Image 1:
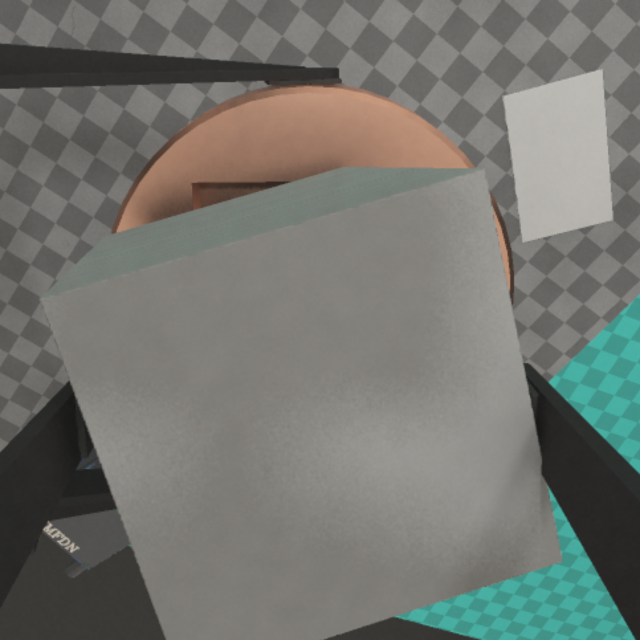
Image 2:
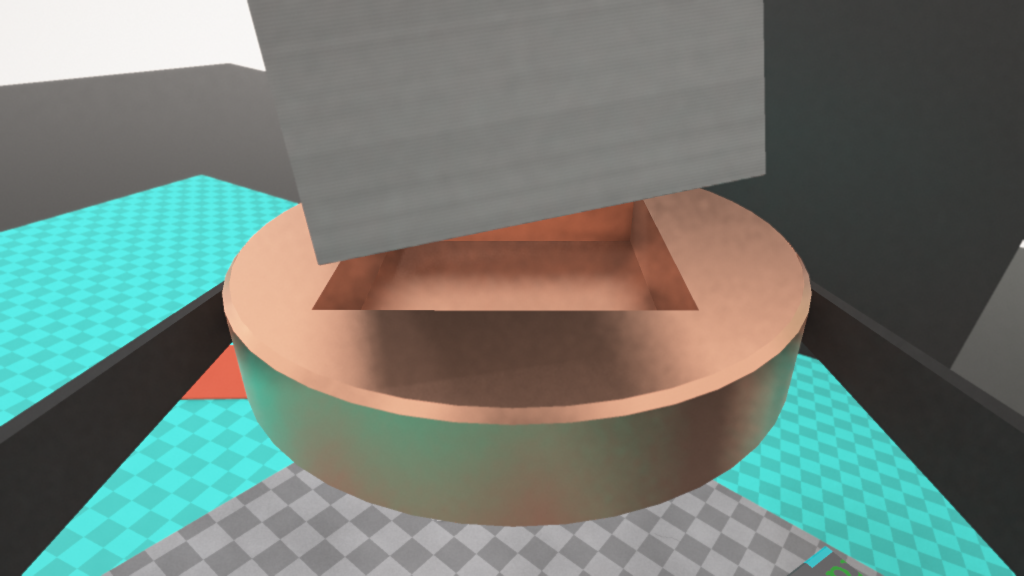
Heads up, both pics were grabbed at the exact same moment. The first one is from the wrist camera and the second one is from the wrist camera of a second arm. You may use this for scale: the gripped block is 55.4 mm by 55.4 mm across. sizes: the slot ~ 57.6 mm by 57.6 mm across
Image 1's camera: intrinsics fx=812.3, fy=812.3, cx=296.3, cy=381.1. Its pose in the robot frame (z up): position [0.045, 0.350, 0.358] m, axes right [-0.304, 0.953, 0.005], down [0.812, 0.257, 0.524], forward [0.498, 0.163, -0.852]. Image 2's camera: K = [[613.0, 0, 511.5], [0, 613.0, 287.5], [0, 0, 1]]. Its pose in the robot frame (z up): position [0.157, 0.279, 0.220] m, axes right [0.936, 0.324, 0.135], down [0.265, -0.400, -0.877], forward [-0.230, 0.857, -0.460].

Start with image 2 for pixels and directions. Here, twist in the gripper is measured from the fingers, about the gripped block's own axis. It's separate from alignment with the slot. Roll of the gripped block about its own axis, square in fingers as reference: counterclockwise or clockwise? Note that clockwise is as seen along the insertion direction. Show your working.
Across its tip, its midline runs from (331, 218) to (665, 154)
Square in the fingers, that would run from (339, 209) to (680, 159)
So it's rolled about 15° counterclockwise
Answer: counterclockwise
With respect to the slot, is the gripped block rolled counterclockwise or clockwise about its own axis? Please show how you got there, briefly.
Across its tip, its midline runs from (331, 218) to (665, 154)
Matched to the slot, that would run from (339, 209) to (680, 159)
So it's rolled about 14° counterclockwise
Answer: counterclockwise
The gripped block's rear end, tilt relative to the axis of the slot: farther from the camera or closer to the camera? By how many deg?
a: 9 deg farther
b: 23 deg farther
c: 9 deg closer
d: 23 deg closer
a
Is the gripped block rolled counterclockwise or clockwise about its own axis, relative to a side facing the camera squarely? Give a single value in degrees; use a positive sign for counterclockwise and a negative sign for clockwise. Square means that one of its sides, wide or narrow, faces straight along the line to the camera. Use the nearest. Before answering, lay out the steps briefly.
Across its tip, its midline runs from (331, 218) to (665, 154)
Square to the camera, that would run from (336, 212) to (677, 158)
So it's rolled about 11° counterclockwise
Answer: +11
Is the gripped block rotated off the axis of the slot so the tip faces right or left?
right
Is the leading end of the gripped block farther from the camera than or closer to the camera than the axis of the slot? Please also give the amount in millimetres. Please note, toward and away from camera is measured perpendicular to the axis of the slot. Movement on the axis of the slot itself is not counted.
closer, 12.9 mm
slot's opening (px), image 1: (314, 299)
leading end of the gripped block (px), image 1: (259, 318)
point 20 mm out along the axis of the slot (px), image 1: (315, 326)
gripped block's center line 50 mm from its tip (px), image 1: (286, 370)
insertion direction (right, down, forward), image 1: [0.01, -0.40, 0.92]
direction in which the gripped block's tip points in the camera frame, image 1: [-0.14, -0.26, 0.96]
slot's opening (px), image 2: (508, 233)
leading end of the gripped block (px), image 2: (506, 185)
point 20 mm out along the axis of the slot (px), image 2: (507, 127)
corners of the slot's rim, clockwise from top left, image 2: (386, 184), (635, 184), (699, 310), (311, 310)
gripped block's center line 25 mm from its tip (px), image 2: (480, 17)
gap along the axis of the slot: 13.9 mm
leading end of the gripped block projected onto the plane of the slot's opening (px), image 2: (507, 263)
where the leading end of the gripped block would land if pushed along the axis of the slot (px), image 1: (262, 299)
